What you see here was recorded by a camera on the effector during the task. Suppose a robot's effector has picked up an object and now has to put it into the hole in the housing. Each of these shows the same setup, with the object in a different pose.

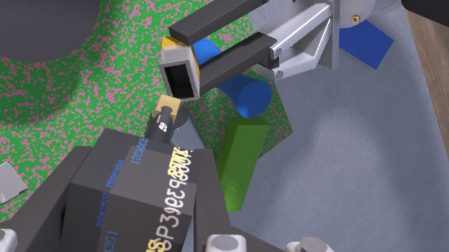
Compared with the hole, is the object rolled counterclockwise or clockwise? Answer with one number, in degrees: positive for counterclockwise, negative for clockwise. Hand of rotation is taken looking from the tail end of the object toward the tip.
-25
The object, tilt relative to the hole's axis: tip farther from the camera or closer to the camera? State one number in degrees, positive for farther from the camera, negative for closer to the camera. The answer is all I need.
16
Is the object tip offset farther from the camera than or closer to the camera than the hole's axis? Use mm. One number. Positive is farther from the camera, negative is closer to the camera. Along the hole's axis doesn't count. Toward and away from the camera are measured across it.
-2.8
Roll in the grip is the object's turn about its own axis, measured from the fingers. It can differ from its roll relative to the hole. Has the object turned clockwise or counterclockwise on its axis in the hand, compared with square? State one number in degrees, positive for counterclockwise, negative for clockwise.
-13

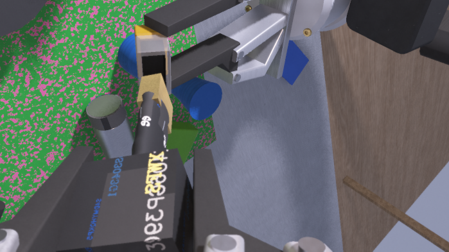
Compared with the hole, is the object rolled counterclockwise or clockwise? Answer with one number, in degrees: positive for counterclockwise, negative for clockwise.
14
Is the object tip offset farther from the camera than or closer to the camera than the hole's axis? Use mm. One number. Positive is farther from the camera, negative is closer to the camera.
-4.1
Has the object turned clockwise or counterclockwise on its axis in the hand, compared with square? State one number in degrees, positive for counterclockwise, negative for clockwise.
14

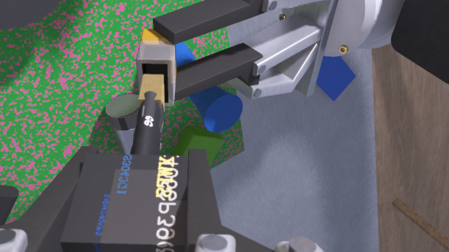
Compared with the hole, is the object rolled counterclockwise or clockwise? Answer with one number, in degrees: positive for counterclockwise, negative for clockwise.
0
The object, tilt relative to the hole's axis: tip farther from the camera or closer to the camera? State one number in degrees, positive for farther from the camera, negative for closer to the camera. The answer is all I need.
0
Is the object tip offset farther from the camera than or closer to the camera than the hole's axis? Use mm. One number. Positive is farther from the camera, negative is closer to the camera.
0.0
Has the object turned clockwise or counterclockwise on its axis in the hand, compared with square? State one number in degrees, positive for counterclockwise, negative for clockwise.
0
